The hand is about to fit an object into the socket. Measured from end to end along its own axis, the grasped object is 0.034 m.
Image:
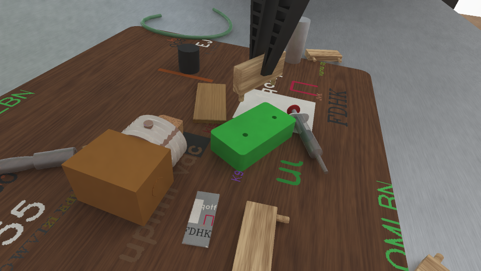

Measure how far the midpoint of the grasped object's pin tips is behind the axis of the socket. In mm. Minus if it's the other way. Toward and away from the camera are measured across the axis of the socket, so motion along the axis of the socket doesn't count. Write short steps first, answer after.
Leading end at (257, 92), socket at (260, 125)
Gap along the axis ≈ 30.0 mm
Pushed straight in, it lands at (253, 117)
Its miss has a component of 6.8 px away from the viewer
Scale that way ≈ 0.6 px/mm
Offset = 6.8 / 0.6 = 11.3 mm
Answer: 11.3

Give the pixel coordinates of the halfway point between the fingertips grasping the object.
(260, 71)

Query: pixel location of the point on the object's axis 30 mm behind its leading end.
(260, 63)

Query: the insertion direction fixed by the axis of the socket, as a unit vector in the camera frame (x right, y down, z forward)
[-0.09, 0.76, 0.64]

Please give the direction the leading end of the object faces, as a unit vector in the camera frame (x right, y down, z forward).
[-0.05, 0.74, 0.67]

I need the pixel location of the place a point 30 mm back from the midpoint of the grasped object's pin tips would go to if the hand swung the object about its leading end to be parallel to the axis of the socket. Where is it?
(262, 62)
